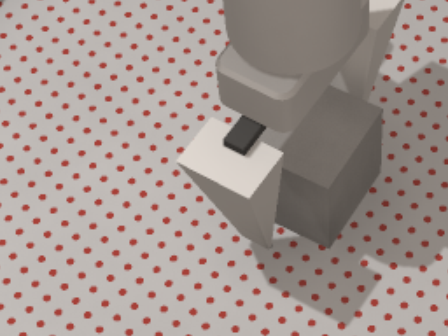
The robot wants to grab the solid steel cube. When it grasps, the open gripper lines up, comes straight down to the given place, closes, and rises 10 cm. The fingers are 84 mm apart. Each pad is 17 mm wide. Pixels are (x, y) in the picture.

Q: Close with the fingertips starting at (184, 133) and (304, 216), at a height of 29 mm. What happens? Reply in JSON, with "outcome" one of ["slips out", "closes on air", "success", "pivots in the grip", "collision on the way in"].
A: {"outcome": "collision on the way in"}
